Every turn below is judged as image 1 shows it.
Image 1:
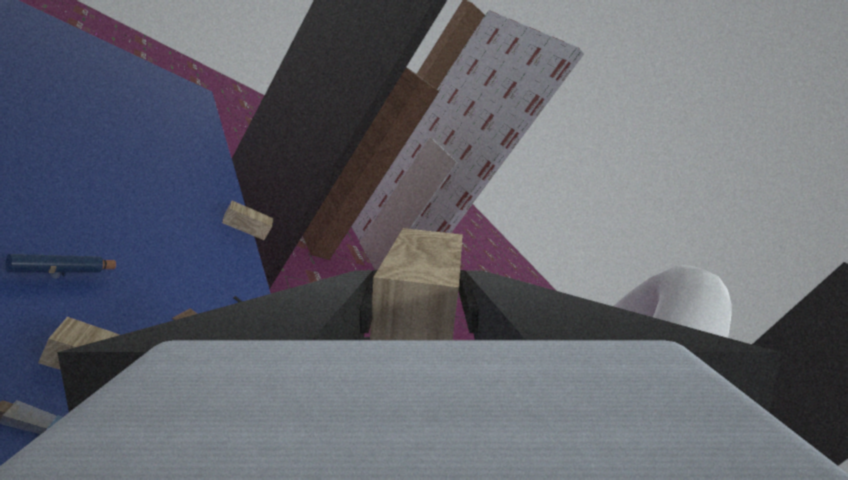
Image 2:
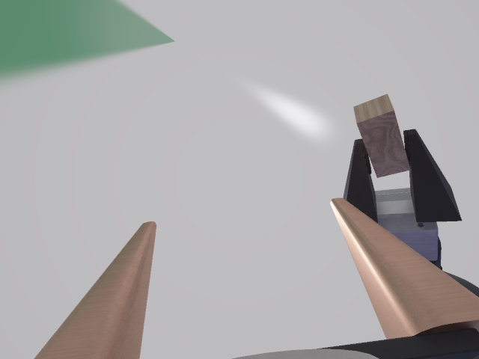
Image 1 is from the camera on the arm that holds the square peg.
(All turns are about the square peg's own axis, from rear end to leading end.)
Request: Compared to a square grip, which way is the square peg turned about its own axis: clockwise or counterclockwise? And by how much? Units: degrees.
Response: clockwise, 5°
